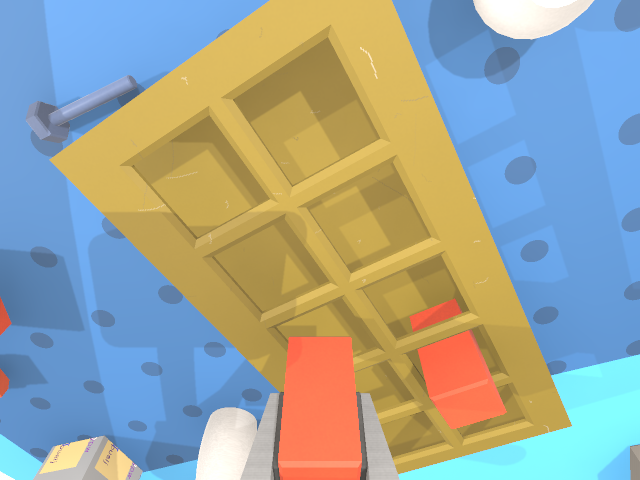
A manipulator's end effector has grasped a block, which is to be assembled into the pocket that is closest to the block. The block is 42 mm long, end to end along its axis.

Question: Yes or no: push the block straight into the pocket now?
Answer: No. Twist the block 31° anticlockwise, as seen from its tail end. Then guide it straight in.
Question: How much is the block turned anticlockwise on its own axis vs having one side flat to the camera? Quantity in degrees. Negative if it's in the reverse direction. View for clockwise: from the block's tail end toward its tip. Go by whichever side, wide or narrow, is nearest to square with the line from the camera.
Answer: 0
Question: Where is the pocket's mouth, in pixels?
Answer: (327, 340)
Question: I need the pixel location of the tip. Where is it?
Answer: (320, 355)
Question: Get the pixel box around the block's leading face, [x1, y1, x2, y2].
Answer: [292, 336, 347, 372]
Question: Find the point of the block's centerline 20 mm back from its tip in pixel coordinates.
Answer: (320, 408)
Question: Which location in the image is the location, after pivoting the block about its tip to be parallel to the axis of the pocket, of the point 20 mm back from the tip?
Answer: (318, 407)
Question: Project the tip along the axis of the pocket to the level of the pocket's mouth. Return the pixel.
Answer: (320, 335)
